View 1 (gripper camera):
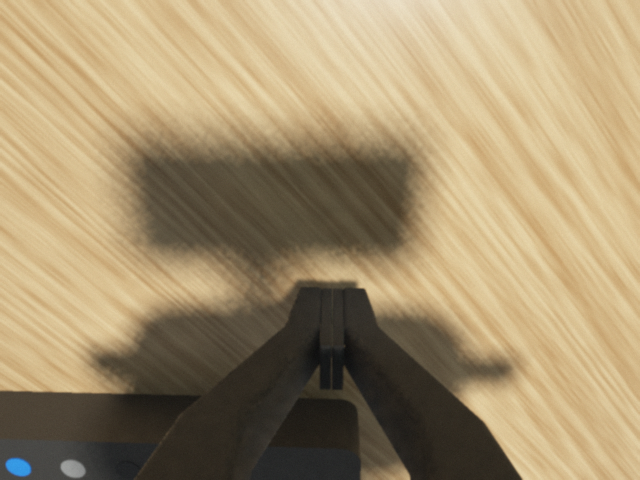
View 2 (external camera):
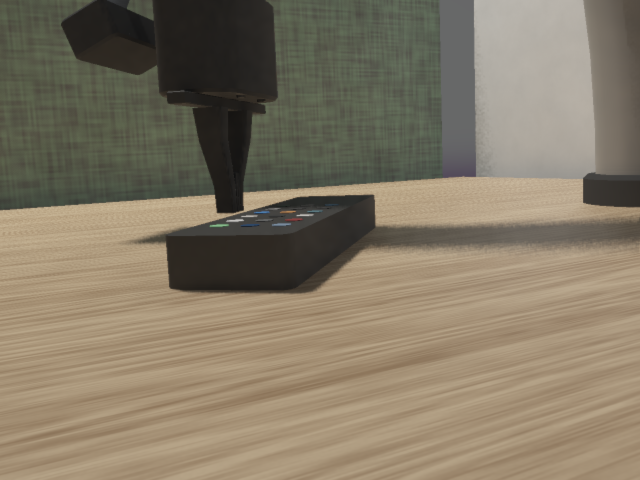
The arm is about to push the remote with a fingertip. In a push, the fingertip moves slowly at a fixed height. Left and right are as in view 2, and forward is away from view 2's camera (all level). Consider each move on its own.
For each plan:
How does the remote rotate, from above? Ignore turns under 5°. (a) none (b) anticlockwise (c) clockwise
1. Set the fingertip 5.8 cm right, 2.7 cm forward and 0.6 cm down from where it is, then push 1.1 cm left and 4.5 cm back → a
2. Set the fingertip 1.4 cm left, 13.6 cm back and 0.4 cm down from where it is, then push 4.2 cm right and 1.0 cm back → b
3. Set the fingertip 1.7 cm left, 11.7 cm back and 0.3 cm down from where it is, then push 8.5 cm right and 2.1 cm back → b
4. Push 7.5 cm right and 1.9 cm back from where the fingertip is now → c
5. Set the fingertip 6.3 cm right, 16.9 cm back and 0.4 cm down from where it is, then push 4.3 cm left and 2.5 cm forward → c
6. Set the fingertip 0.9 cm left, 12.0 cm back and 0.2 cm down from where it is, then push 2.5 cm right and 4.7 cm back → b
